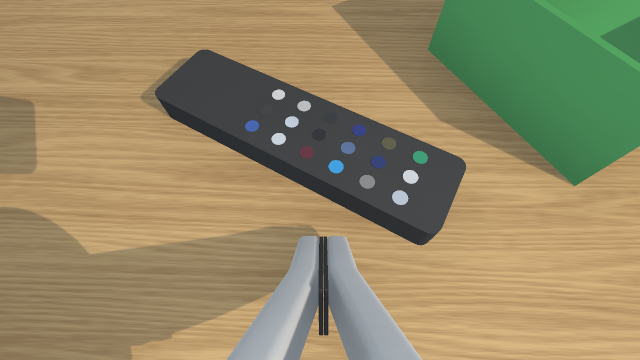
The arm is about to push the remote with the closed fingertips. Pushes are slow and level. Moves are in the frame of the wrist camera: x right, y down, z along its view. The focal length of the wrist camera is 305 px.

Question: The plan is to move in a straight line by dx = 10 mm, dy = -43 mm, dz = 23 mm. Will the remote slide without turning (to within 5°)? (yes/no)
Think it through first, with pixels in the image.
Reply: The push goes from (323, 254) to (343, 158).
In the image, it goes mostly up.
The center of mass is at (299, 135).
The push's line passes right of the center of mass.
Pushing up, right of the center of mass, turns it counterclockwise.
Answer: no

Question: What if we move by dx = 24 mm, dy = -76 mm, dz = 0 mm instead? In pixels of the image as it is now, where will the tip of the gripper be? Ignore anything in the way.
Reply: (379, 78)
